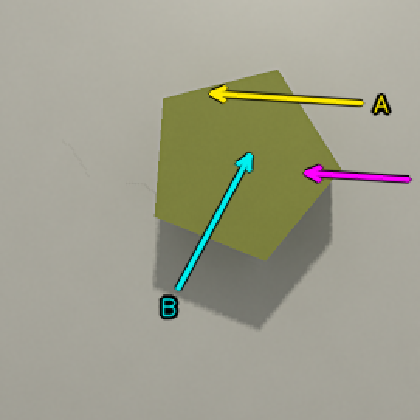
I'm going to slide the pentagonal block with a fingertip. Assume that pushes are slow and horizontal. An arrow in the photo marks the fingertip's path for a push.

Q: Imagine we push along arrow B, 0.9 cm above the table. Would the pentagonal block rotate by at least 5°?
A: No
